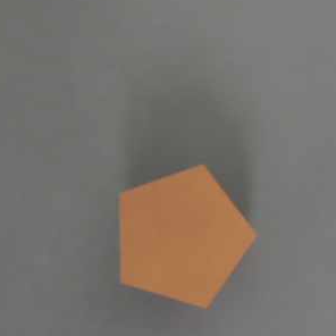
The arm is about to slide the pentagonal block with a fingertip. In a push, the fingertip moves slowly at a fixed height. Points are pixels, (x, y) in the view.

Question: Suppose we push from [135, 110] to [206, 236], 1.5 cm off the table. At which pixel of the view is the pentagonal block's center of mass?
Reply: [181, 236]

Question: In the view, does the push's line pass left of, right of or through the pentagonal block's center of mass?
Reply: Right of it

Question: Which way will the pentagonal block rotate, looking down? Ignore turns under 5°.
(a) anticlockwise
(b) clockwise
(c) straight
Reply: b
